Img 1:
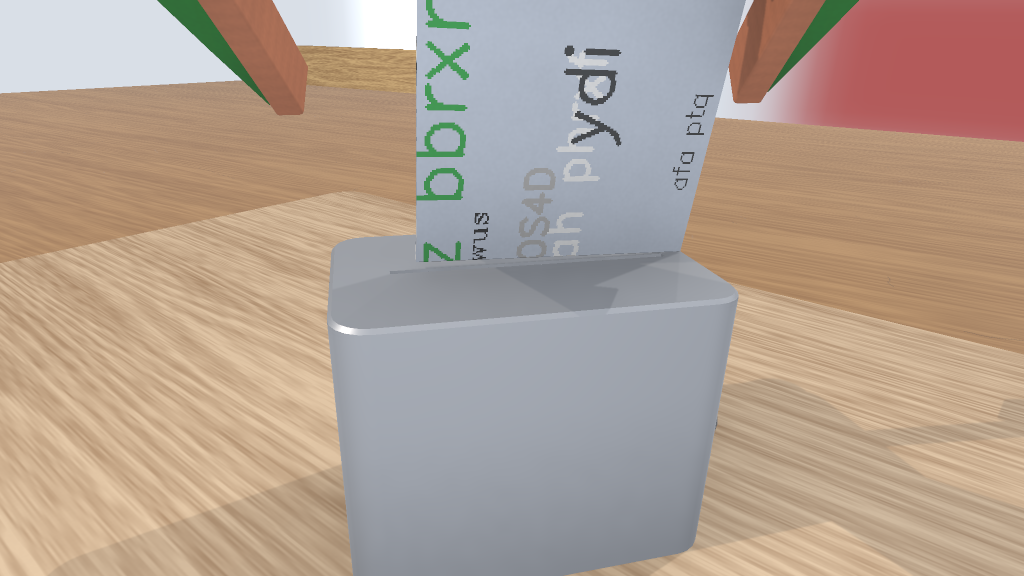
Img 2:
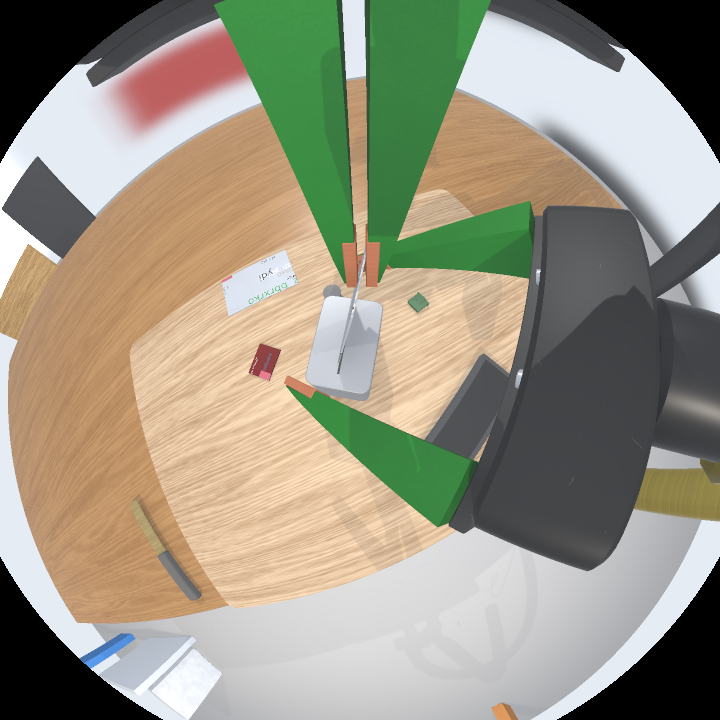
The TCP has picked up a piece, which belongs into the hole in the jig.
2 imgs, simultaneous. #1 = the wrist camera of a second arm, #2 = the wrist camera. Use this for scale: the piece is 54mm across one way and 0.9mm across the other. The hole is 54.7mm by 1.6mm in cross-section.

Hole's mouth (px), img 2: [345, 337]
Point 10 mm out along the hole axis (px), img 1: [535, 212]
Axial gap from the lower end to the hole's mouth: 0.8 mm
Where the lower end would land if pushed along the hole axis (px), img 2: [345, 331]
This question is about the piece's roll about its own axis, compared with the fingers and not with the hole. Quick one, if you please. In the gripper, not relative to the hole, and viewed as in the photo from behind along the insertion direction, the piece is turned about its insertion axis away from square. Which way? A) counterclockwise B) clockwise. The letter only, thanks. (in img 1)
B
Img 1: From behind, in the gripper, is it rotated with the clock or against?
with
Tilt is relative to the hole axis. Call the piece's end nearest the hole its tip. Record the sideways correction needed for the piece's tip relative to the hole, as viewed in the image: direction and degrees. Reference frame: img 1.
Right, 4°
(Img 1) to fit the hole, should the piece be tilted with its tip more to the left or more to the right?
right
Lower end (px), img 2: [345, 330]
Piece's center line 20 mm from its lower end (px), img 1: [568, 158]
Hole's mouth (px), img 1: [533, 263]
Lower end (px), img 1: [554, 255]
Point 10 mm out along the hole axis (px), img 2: [344, 332]
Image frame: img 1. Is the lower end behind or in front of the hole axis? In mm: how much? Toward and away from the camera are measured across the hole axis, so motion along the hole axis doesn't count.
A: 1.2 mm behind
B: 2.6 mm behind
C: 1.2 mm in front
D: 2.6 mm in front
B
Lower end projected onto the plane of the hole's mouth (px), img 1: [554, 259]
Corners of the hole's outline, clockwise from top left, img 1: [394, 270], [657, 253], [661, 256], [394, 273]
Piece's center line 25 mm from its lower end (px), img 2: [348, 317]
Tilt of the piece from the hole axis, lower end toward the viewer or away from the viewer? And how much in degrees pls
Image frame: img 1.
Away, 9°
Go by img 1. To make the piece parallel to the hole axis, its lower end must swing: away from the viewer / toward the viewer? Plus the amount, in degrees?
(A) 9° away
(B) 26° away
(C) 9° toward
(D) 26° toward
C
